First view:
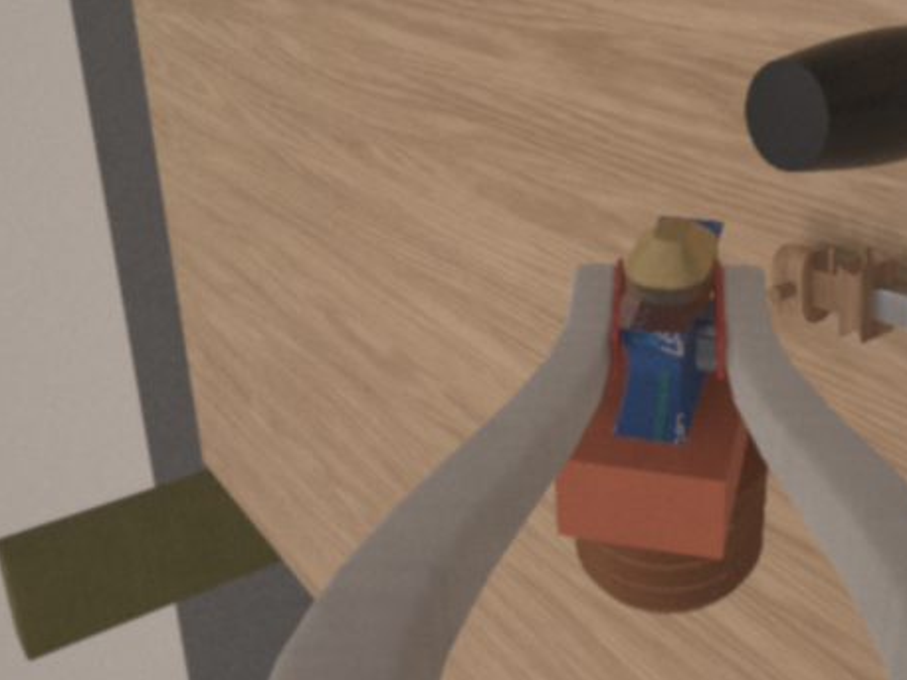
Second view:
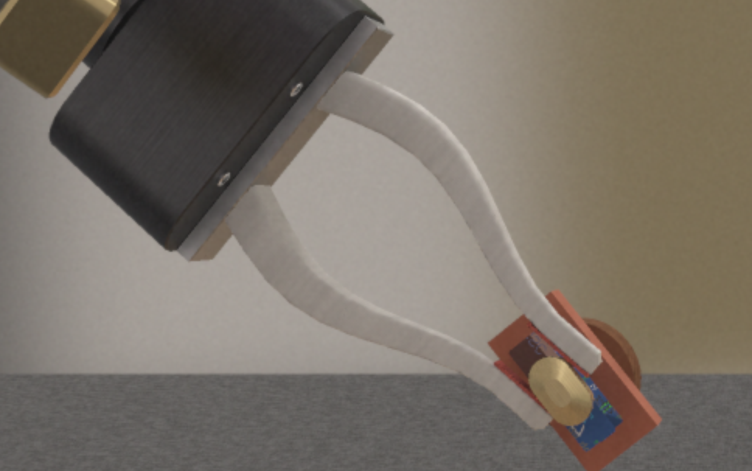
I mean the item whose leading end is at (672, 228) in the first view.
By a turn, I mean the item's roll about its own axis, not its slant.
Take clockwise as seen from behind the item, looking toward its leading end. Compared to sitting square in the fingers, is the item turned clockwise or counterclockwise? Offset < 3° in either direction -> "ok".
counterclockwise
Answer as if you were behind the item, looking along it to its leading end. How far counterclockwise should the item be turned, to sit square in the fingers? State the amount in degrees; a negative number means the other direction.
-11
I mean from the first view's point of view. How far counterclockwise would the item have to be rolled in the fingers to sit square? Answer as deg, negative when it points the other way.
11
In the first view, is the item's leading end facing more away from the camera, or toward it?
toward
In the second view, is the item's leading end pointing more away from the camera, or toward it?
toward
